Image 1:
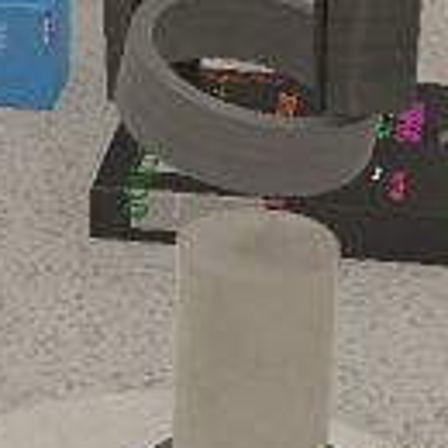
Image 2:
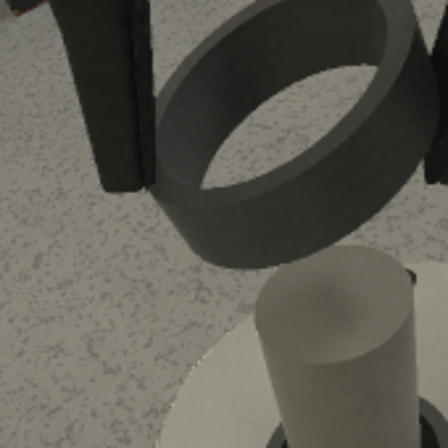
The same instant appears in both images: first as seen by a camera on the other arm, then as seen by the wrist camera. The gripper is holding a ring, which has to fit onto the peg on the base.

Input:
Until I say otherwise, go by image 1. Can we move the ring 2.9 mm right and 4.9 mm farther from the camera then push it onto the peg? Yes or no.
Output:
No. Swing the ring's upper end 12° left and 9° farther from the camera, pivoting on its bottom. Then make that move, and push it straight on.
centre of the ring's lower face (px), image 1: [243, 119]
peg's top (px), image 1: [257, 243]
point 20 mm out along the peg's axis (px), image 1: [262, 126]
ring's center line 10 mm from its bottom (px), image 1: [258, 63]
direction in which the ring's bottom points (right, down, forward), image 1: [-0.20, 0.79, 0.57]
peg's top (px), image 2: [331, 301]
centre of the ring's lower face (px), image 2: [300, 156]
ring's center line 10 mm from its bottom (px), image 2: [270, 98]
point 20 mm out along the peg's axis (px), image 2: [315, 199]
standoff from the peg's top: 23.1 mm
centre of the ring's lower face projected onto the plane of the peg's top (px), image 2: [321, 278]
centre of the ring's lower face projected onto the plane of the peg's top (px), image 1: [238, 256]

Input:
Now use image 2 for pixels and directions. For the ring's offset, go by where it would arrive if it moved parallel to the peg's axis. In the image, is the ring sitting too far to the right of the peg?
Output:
No

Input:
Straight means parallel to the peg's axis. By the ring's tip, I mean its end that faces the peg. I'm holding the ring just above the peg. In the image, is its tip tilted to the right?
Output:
Yes

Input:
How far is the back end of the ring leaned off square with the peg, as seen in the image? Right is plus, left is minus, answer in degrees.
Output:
-15°
